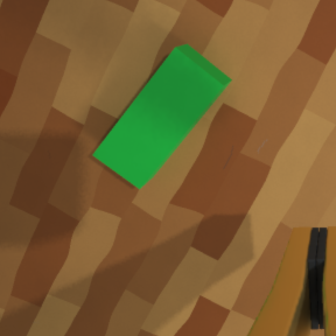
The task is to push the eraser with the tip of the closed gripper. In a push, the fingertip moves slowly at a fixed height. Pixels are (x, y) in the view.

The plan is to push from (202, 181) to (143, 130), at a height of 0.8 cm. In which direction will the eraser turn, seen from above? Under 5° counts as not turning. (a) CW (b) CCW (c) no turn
a
